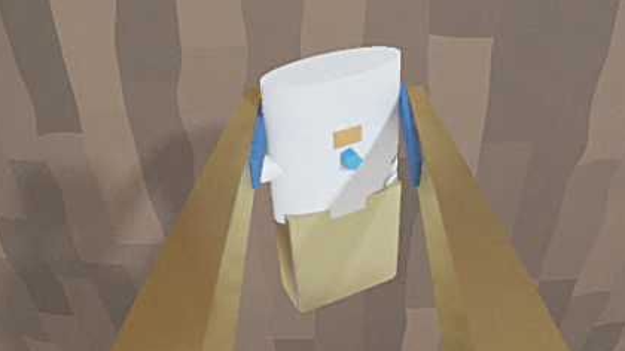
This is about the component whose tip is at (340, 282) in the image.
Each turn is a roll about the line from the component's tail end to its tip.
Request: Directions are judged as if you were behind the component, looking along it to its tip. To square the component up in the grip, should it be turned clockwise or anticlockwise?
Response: clockwise
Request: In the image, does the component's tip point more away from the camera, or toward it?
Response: away
